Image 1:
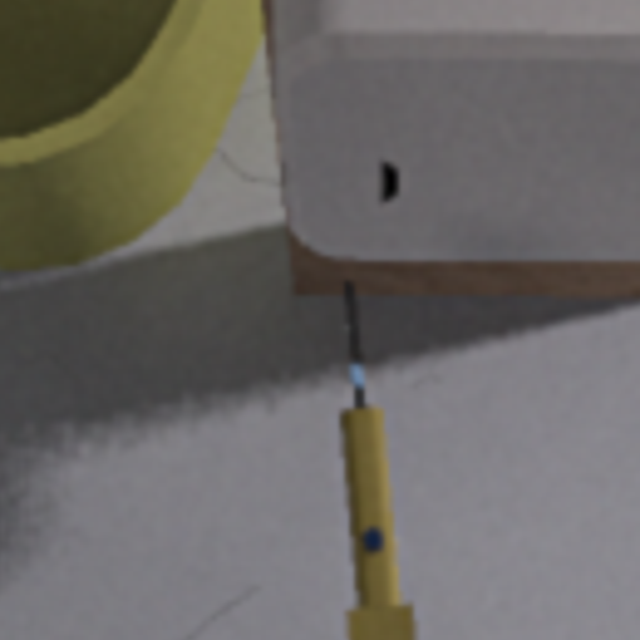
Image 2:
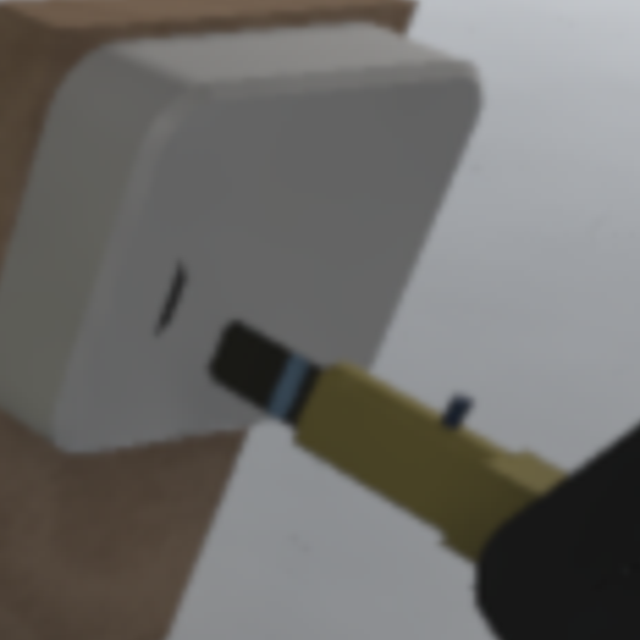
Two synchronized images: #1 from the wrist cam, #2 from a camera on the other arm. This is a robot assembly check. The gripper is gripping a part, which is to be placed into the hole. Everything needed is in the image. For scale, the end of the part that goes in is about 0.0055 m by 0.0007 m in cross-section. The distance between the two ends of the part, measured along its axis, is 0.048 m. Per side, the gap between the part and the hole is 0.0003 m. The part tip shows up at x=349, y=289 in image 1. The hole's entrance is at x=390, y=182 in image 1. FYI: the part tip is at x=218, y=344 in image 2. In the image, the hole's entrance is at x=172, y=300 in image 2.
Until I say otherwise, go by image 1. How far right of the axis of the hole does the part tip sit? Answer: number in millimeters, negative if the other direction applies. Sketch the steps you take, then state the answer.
Leading end at x=349, y=289, hole at x=390, y=182
Gap along the axis ≈ 8.5 mm
Pushed straight in, it lands at x=350, y=182
Its miss has a component of 40.1 px left
Scale that way ≈ 13.33 px/mm
Offset = 40.1 / 13.33 = 3.0 mm
=> -3.0

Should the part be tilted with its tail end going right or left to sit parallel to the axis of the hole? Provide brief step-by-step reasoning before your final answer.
Leading end at x=349, y=289
20 mm back along its center line: x=374, y=554
If it were straight, that would be at x=348, y=552
The difference has a component of 25.4 px right
At about 13.7 px/mm, that's 25.4 / 13.7 = 1.9 mm
Its tail end leans asin(1.9 / 20) = 5° that way, so its leading end points left
=> Left

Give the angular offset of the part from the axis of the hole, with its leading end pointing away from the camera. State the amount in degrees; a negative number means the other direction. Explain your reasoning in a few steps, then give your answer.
Leading end at x=349, y=289
20 mm back along its center line: x=374, y=554
If it were straight, that would be at x=348, y=552
The difference has a component of 3.7 px farther from the camera
At about 3.39 px/mm, that's 3.7 / 3.39 = 1.1 mm
Its tail end leans asin(1.1 / 20) = 3° that way, so its leading end points closer to the camera
=> -3
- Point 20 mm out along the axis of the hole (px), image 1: x=390, y=440
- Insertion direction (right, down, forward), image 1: [0.00, -0.99, 0.14]
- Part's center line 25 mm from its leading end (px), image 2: x=488, y=501
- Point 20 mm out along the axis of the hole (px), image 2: x=358, y=403
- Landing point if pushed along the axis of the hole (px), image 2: x=145, y=303

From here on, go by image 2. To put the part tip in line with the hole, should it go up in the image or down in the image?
Up

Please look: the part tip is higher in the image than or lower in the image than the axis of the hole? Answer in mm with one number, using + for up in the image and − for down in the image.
-1.2
